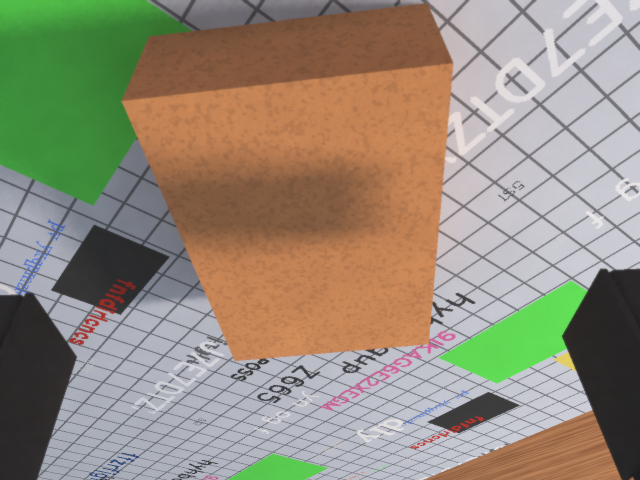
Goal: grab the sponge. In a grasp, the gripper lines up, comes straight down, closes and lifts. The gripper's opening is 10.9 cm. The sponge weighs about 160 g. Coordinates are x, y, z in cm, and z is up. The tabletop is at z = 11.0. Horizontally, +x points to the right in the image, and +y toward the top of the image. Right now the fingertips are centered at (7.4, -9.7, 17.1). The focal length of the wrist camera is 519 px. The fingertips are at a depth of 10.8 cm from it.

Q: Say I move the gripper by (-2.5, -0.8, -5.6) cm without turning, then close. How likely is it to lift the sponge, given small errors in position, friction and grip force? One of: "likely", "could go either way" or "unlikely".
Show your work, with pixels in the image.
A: Open fingertips: (40, 184) and (411, 169)
Their height above the table: 0.5 cm
Way in: a finger hits the sponge at (441, 193).
Answer: unlikely

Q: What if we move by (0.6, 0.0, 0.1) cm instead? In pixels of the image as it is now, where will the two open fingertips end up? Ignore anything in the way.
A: (84, 329) and (608, 307)

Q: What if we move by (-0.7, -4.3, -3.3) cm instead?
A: (117, 315) and (465, 301)

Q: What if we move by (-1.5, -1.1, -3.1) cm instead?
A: (53, 253) and (465, 236)
